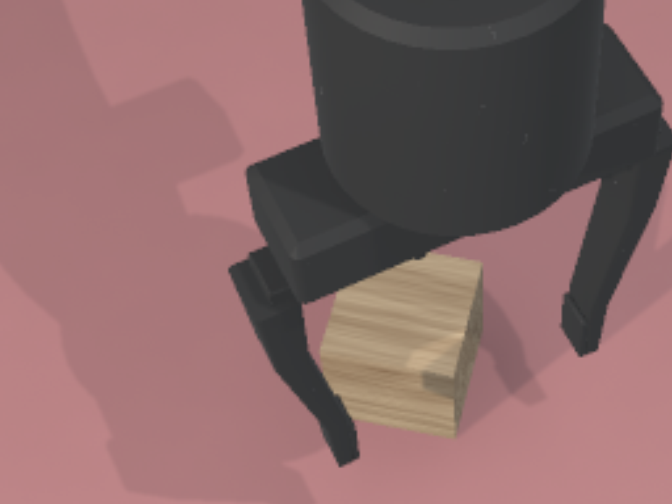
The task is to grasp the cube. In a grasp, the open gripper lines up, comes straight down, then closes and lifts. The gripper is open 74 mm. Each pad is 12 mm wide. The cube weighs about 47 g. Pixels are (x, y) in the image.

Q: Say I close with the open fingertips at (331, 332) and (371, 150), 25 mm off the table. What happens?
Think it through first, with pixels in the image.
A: Way in: a finger hits the cube at (344, 311).
Answer: A finger hits the cube on the way in.
